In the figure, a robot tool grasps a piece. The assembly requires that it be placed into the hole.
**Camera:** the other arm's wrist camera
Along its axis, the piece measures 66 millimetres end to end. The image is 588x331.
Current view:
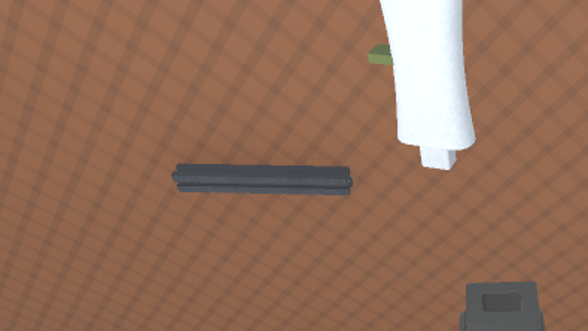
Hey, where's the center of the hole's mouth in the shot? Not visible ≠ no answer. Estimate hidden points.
(502, 301)
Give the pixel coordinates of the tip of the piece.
(439, 163)
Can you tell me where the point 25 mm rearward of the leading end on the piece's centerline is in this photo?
(423, 21)
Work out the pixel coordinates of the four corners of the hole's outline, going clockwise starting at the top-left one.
(482, 292), (521, 291), (523, 310), (482, 311)
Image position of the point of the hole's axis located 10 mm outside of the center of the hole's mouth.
(501, 252)
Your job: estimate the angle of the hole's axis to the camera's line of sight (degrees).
49 degrees
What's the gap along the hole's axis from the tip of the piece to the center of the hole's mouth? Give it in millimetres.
7.5 mm
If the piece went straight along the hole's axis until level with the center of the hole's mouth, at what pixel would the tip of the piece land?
(442, 197)
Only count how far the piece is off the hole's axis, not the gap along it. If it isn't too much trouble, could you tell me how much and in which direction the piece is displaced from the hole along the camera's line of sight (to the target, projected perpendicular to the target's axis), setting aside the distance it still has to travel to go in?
32.7 mm away from the camera
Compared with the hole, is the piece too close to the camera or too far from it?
Too far
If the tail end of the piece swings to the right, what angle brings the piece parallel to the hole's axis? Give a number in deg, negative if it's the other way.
1
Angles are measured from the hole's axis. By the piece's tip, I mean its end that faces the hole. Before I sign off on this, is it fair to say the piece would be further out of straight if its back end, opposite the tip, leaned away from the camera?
No
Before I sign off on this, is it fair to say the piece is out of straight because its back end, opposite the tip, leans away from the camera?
No
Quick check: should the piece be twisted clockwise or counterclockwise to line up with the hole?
counterclockwise
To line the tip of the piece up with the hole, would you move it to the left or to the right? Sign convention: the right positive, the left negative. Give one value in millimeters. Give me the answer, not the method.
10.0
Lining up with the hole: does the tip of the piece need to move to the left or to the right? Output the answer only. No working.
Right
